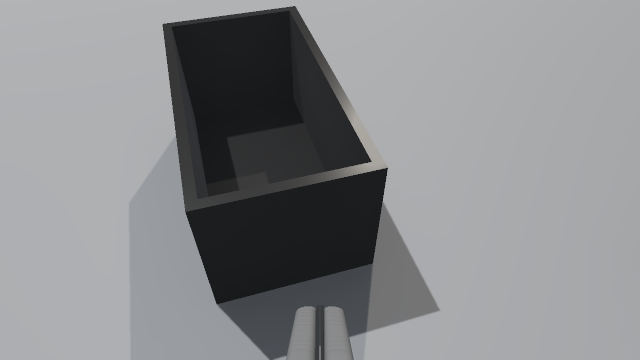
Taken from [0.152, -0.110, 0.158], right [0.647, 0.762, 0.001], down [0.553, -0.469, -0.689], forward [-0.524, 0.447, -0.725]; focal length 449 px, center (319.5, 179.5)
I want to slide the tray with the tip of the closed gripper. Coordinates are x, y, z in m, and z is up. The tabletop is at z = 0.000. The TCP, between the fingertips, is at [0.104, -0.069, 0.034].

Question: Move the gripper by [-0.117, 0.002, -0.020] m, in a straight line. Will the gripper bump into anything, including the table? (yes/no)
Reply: yes
